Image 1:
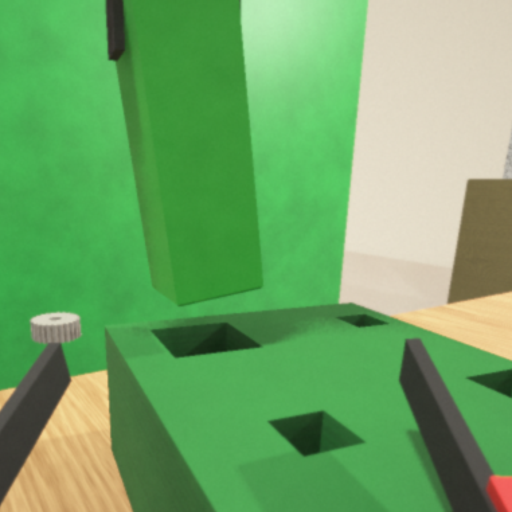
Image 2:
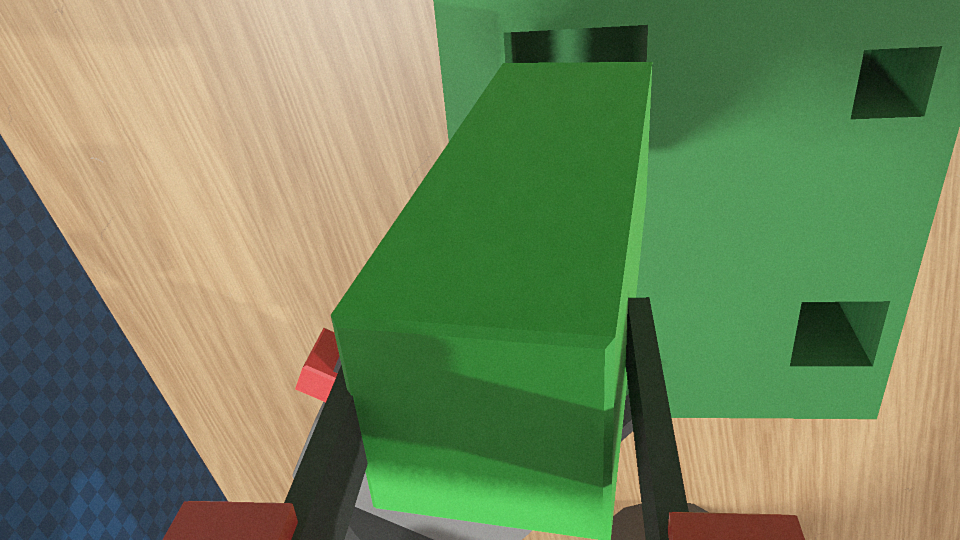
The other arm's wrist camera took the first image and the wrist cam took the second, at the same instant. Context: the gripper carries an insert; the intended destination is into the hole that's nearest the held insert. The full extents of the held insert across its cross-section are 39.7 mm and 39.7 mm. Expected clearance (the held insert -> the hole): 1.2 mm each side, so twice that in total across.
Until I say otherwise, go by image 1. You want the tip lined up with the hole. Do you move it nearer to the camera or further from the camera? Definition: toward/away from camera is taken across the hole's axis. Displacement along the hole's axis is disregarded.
Further
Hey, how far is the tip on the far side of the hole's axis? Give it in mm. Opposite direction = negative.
-1
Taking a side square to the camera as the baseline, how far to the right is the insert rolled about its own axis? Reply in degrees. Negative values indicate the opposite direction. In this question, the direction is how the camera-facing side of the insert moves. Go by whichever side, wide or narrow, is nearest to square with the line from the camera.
19.4
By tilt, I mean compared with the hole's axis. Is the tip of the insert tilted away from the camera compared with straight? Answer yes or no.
yes
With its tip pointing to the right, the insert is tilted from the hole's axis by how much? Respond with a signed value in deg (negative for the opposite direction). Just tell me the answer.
7.7
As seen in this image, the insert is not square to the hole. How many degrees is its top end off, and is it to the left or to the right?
7.7 degrees, to the left
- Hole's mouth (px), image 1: (203, 338)
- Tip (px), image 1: (205, 289)
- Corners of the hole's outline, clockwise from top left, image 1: (149, 329), (226, 322), (263, 347), (174, 358)
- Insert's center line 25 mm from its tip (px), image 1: (198, 234)
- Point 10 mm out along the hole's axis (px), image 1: (204, 317)
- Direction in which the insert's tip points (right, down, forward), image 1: [0.12, 0.94, 0.32]
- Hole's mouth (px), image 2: (575, 97)
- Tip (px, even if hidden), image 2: (577, 131)
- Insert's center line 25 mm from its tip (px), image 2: (564, 168)
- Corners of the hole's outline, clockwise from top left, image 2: (503, 32), (648, 24), (642, 158), (511, 162)
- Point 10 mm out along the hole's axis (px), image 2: (576, 109)
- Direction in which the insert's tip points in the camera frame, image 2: [0.23, -0.53, 0.82]
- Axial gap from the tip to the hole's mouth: 24 mm
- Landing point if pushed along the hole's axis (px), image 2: (575, 101)
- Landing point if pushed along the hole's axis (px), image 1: (204, 338)
